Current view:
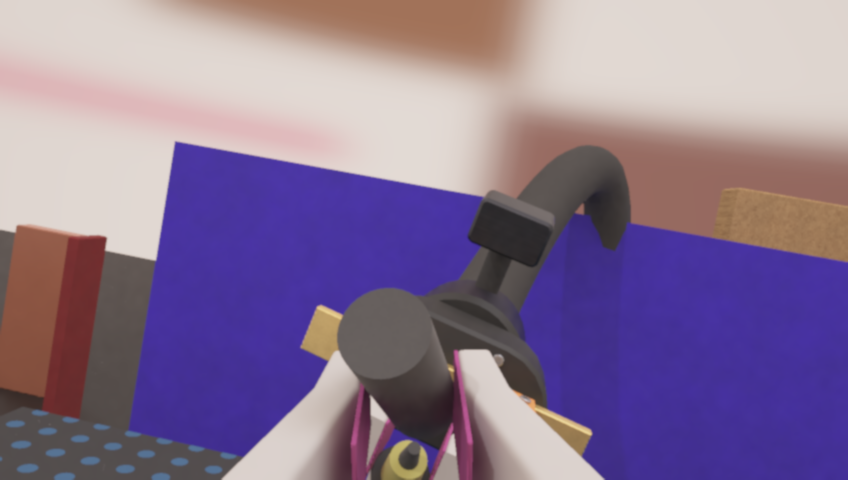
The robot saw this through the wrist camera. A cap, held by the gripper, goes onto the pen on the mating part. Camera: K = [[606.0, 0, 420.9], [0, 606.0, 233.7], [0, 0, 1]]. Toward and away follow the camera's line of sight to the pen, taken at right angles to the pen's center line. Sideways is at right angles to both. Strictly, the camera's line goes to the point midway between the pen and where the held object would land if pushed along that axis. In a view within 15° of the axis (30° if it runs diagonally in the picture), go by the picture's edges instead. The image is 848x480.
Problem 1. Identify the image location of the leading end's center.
(423, 403)
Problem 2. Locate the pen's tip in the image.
(414, 448)
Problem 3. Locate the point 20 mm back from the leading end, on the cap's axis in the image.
(408, 376)
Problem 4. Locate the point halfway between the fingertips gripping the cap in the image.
(411, 388)
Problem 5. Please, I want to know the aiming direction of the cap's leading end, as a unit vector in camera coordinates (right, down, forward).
[0.15, 0.51, 0.84]
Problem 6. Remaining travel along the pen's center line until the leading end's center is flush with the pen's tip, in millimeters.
30 mm
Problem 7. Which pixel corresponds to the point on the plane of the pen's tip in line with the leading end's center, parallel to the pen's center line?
(402, 448)
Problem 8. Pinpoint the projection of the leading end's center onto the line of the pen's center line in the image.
(437, 402)
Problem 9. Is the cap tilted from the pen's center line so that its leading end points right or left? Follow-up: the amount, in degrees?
14 degrees right
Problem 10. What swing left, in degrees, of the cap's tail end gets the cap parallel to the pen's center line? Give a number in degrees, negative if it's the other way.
-14
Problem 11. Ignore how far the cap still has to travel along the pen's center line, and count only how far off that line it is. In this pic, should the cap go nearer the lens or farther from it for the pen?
Farther
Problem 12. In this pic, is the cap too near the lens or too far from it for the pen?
Too near
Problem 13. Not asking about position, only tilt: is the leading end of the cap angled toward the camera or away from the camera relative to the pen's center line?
Away
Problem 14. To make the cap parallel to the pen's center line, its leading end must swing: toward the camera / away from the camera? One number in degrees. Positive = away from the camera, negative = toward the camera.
-16
